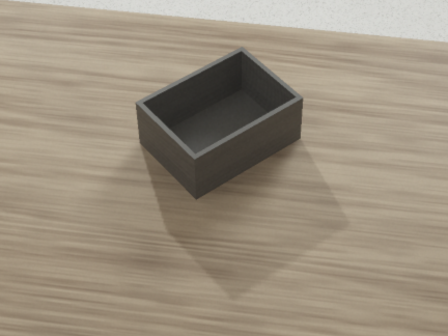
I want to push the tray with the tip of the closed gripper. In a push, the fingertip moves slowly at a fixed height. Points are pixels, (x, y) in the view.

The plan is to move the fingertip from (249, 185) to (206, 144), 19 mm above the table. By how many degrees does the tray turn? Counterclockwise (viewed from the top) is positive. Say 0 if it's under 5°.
-30
